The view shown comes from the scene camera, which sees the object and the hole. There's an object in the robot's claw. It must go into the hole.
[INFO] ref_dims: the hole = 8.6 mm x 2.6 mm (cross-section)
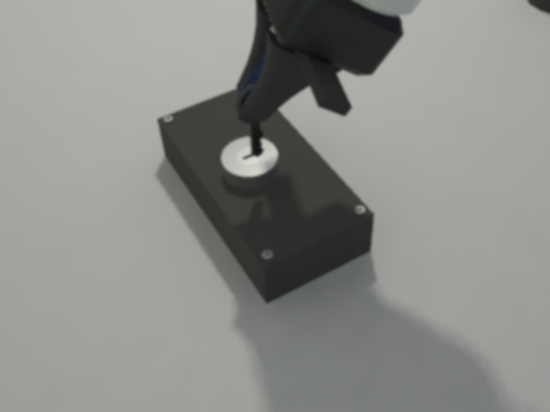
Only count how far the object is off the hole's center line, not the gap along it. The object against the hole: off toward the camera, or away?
toward the camera

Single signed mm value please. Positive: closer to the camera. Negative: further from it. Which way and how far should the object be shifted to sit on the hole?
-12

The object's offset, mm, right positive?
5 mm

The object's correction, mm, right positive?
-5 mm

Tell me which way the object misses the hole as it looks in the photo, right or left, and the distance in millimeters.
Right, 5 millimeters

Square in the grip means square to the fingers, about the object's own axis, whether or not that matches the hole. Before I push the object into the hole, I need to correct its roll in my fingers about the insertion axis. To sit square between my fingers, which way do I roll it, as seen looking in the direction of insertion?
Clockwise

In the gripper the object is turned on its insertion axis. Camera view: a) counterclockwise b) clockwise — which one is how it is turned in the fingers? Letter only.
a
